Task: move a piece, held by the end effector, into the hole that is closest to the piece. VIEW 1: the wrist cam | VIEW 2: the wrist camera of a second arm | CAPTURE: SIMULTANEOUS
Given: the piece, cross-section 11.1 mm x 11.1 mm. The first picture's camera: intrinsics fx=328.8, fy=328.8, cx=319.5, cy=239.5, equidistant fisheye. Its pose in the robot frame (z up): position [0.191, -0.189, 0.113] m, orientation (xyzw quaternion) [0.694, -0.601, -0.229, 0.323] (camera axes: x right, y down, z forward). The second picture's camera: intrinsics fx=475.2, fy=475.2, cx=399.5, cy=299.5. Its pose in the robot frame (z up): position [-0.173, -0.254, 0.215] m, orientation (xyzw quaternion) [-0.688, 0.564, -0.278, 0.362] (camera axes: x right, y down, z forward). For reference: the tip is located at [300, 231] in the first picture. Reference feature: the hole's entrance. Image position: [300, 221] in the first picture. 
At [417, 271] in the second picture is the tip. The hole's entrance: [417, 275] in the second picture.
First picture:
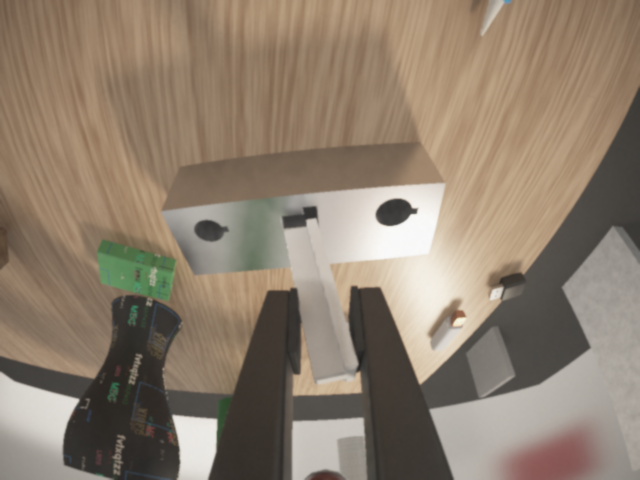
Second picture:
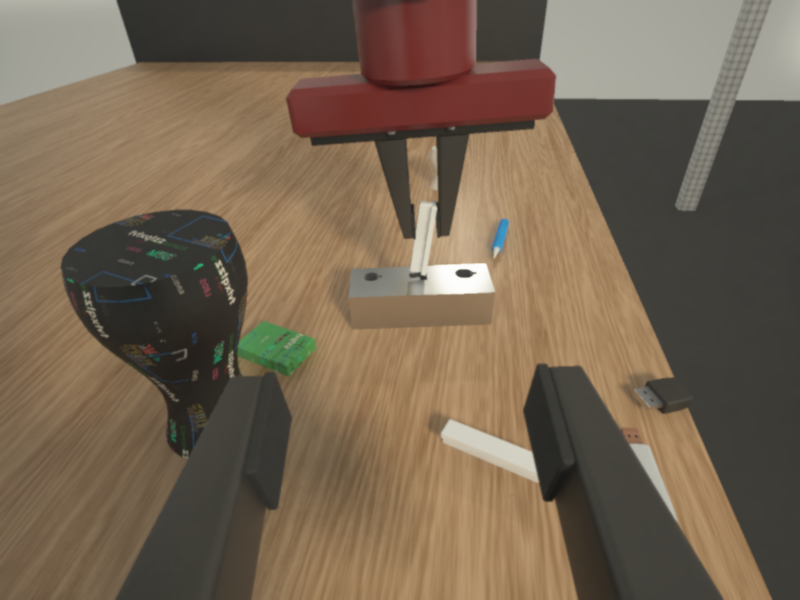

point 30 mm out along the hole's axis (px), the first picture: [303, 292]
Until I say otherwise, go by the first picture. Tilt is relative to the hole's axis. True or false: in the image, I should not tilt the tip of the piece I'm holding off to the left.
True
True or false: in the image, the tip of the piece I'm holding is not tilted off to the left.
False
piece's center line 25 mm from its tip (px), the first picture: [314, 290]
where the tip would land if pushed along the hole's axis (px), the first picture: [300, 223]
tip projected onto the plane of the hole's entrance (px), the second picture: [417, 275]
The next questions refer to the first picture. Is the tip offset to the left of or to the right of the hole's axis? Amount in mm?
right, 0.1 mm
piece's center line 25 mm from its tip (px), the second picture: [422, 240]
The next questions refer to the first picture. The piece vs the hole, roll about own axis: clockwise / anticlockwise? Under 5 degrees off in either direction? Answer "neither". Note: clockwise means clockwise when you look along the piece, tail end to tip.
neither
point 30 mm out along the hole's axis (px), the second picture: [417, 238]
